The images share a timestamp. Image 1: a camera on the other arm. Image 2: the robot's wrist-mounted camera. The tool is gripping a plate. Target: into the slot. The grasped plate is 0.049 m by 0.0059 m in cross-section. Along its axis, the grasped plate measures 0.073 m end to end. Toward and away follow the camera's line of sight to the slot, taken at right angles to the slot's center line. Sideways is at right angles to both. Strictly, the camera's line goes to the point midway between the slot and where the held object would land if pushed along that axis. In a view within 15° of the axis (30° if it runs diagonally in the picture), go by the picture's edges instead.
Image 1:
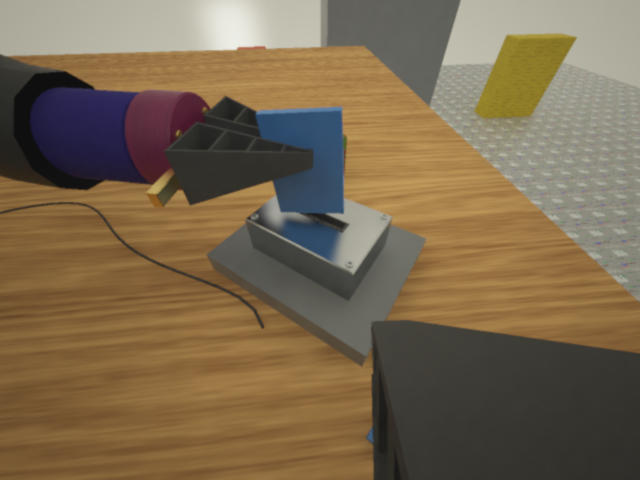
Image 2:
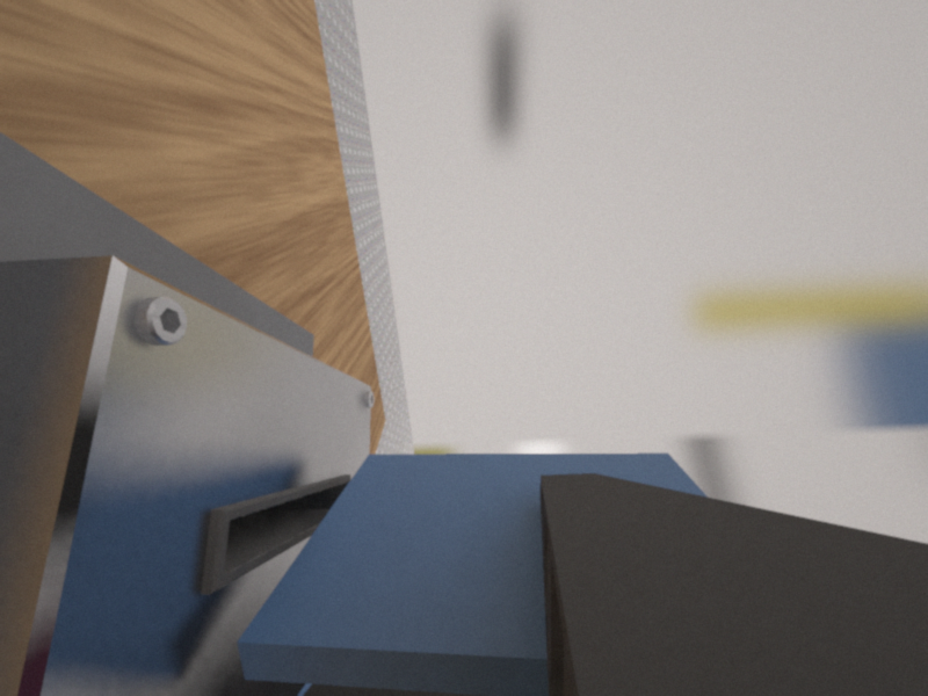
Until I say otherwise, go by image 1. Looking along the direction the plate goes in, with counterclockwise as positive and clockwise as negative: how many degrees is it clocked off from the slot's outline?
26°
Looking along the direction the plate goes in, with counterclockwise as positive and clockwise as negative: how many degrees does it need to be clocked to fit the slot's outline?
-26°
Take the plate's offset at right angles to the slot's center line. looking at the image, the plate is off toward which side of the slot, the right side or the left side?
the left side
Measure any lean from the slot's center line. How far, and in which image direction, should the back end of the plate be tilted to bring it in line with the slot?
5° to the right
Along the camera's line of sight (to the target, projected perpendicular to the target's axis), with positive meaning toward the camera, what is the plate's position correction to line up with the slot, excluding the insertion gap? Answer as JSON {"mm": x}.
{"mm": -1.2}
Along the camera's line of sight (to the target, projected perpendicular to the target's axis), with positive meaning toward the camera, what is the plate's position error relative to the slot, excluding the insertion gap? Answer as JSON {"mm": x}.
{"mm": 1.2}
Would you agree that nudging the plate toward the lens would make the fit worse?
Yes
